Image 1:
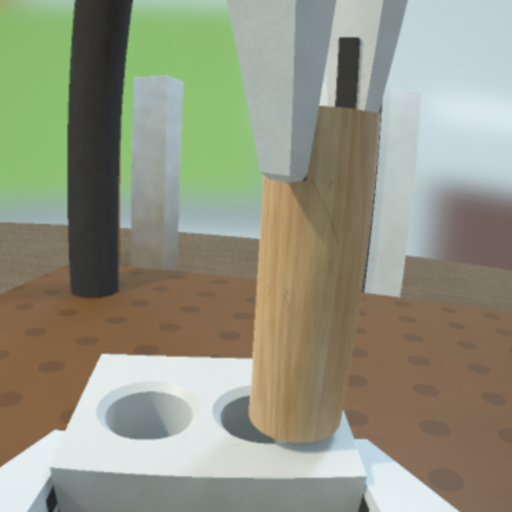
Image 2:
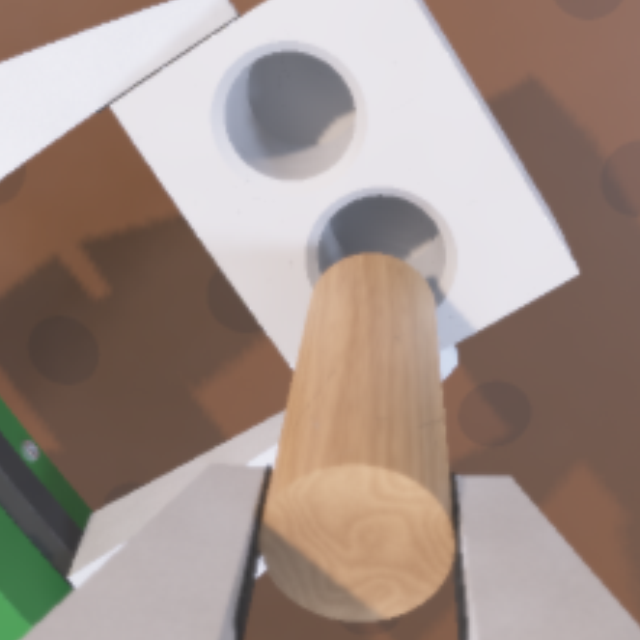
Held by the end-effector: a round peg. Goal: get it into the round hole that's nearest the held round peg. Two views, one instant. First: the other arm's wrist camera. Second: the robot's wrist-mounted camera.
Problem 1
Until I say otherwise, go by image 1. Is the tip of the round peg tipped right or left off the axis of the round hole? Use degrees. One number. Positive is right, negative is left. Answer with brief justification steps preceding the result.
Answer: Tip at (295, 414)
50 mm back along its center line: (316, 204)
If it were straight, that would be at (316, 204)
The difference has a component of 0.6 px right
At about 4.96 px/mm, that's 0.6 / 4.96 = 0.1 mm
Its tail end leans asin(0.1 / 50) = 0° that way
=> 0
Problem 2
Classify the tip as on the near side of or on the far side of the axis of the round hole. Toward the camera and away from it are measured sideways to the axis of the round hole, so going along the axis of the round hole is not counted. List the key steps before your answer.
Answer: Image 1: tip at (295, 414), round hole at (265, 411)
Image 2: tip at (372, 313), round hole at (381, 260)
Let g be the gap along the axis, d the offset away from image 1's camera, and s the offset to the right in image 1
s ≈ 7.4 mm
In image 1 it looks -0.2 mm out along the axis: 0.83 g + 0.56 d - 0.02 s = -0.2
In image 2 it looks -0.9 mm across the axis (right is positive): 0.89 d + 0.46 s = -0.9
Solving: g = 3.2 mm, d = -4.8 mm
=> near side
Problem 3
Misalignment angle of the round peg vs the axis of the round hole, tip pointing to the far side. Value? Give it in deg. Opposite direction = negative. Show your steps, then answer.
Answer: Tip at (295, 414)
50 mm back along its center line: (316, 204)
If it were straight, that would be at (316, 204)
The difference has a component of 0.2 px to the far side
At about 0.8 px/mm, that's 0.2 / 0.8 = 0.2 mm
Its tail end leans asin(0.2 / 50) = 0° that way
=> 0
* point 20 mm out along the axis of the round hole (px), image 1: (271, 340)
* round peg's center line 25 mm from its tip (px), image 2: (367, 376)
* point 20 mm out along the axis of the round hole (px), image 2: (378, 303)
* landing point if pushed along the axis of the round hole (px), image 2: (372, 306)
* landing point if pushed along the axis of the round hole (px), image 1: (293, 425)
